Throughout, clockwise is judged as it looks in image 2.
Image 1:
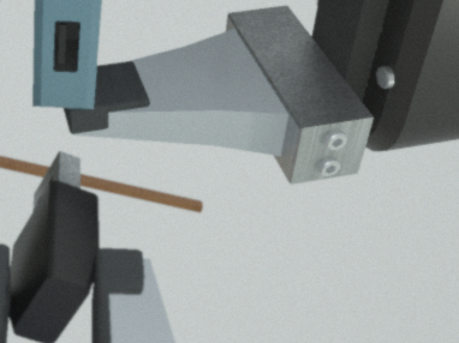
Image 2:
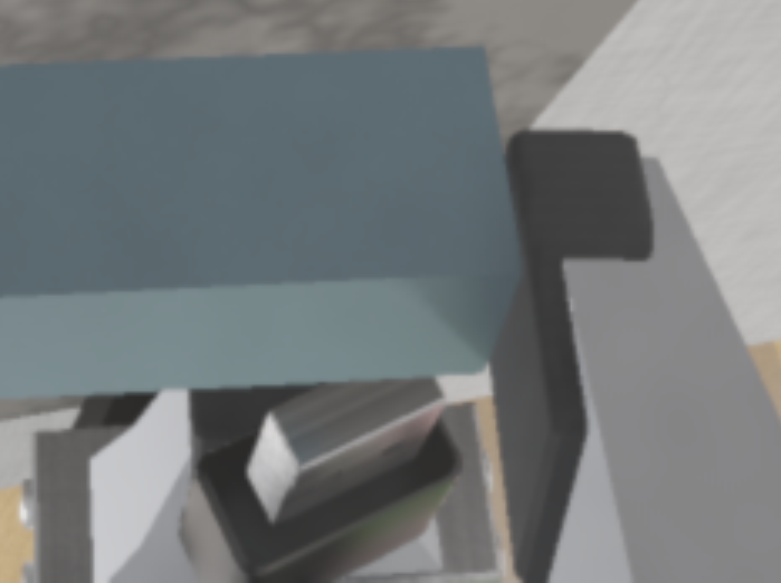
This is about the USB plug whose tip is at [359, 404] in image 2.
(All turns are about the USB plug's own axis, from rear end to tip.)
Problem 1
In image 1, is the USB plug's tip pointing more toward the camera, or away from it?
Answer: Away
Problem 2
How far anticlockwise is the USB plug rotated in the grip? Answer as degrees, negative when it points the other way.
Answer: 22.2
